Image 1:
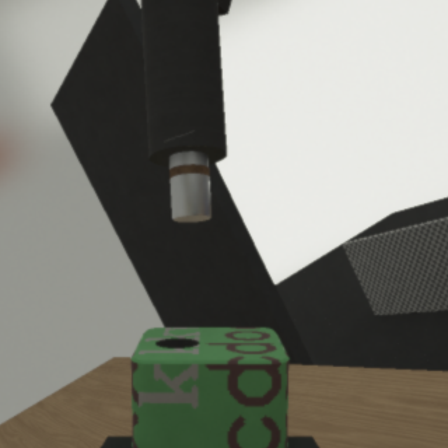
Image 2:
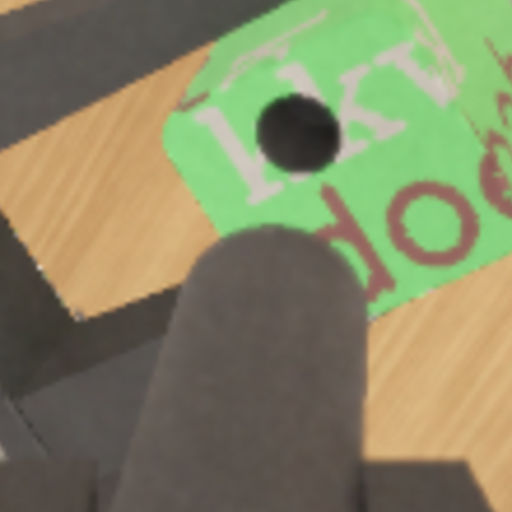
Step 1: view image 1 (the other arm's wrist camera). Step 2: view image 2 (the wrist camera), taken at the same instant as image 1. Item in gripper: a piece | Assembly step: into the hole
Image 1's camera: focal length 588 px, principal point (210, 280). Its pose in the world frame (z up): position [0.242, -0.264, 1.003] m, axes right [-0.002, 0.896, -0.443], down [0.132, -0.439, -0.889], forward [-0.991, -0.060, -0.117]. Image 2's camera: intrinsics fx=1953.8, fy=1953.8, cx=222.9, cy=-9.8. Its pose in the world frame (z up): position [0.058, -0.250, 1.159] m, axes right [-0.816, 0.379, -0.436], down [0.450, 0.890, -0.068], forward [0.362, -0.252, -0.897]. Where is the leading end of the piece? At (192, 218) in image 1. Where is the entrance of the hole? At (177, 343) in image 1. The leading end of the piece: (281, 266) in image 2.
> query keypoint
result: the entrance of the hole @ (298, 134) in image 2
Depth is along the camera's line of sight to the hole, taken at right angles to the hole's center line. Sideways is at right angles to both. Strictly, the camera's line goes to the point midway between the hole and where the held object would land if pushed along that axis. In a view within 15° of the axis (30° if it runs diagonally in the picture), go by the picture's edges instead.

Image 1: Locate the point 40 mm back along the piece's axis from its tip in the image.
(180, 22)
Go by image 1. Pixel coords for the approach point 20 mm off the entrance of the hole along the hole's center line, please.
(176, 242)
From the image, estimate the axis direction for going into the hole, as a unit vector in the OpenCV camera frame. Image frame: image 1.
[0.00, 0.99, 0.13]
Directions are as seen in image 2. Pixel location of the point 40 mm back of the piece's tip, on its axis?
(248, 459)
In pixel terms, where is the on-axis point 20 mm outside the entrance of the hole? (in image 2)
(256, 224)
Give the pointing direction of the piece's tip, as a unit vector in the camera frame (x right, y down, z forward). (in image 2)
[0.09, -0.19, 0.98]
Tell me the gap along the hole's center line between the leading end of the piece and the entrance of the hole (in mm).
25 mm
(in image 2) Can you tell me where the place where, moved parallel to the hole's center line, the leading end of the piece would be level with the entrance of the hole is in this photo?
(330, 151)
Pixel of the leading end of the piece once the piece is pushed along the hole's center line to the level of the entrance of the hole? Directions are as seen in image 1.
(192, 340)
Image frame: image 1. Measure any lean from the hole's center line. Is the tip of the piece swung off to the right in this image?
Yes.
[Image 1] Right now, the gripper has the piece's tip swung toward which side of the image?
Right
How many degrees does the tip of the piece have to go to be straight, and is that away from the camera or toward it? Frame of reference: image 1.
12°, away from the camera
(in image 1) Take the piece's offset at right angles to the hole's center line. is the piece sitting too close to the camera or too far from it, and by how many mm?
too far from the camera, 2 mm
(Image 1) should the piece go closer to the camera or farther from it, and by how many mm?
closer to the camera, 2 mm
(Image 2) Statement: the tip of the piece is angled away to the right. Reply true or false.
false
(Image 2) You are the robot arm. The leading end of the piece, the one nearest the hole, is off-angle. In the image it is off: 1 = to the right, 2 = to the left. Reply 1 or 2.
2
